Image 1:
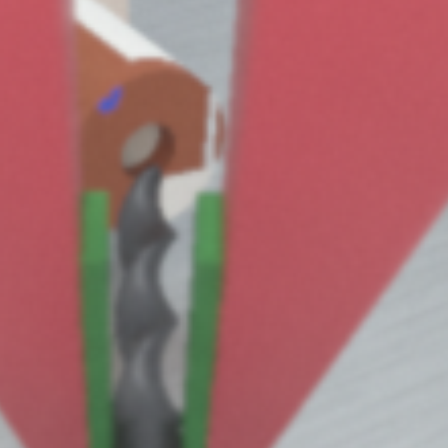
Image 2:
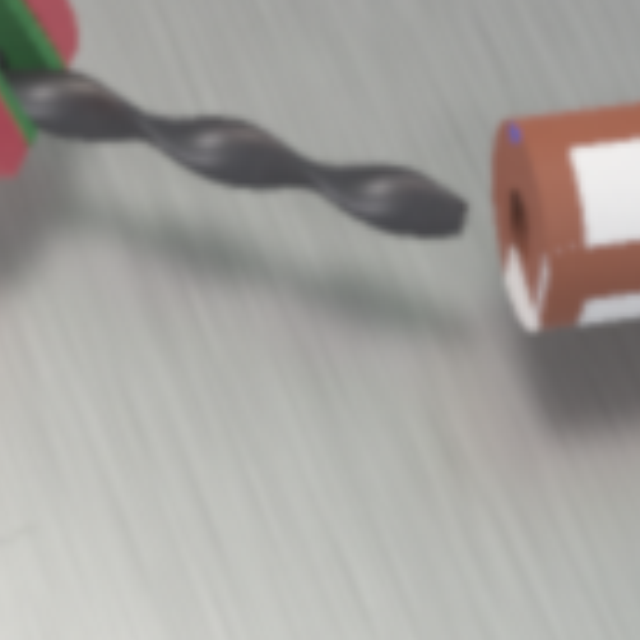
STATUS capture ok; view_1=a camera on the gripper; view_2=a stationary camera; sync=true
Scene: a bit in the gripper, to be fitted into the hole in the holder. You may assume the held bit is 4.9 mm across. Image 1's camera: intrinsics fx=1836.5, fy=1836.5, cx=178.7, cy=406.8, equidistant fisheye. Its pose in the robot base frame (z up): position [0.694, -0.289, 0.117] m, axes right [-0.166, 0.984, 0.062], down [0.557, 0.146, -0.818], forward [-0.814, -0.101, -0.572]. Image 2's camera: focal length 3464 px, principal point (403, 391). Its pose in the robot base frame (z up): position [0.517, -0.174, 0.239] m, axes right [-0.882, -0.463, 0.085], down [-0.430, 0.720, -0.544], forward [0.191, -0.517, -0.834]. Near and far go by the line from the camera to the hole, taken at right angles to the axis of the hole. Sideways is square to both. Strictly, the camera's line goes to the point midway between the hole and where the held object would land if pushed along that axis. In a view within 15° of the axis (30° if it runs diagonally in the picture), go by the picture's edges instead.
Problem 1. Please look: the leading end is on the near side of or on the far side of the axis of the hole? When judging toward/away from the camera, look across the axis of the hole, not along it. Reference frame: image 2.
far side
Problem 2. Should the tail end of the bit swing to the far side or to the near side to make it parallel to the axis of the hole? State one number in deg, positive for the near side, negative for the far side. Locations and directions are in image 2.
19
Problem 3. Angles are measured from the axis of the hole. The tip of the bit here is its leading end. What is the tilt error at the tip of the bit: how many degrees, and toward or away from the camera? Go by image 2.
19° toward the camera
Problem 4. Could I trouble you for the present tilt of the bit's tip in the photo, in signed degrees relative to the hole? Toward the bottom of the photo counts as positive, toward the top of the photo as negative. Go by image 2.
+24°
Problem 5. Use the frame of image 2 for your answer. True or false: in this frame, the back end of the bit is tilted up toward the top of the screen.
True
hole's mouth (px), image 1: (148, 152)
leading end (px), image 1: (146, 189)
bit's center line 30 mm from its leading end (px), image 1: (146, 404)
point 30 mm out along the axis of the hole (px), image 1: (359, 329)
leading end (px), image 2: (463, 219)
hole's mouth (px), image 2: (518, 225)
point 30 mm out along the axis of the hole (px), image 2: (87, 282)
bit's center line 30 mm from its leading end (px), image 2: (54, 100)
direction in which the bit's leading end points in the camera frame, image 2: [0.95, 0.29, -0.10]
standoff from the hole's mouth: 3.4 mm
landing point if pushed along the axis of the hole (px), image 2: (509, 213)
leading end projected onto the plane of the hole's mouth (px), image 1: (126, 171)
